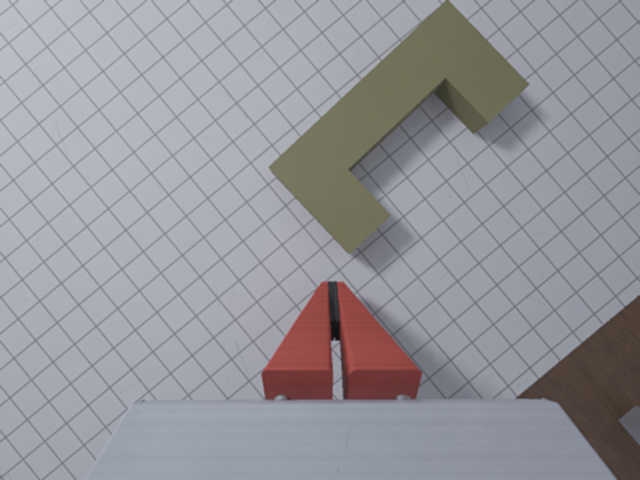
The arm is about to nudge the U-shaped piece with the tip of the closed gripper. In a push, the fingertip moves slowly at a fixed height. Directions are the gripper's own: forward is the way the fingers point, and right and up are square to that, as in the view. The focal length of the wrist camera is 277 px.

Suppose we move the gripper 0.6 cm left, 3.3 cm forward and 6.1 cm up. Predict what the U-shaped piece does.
It slides, and turns clockwise by about 15° (seen from above).

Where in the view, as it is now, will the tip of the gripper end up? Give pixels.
(319, 159)

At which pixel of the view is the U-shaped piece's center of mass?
(387, 123)
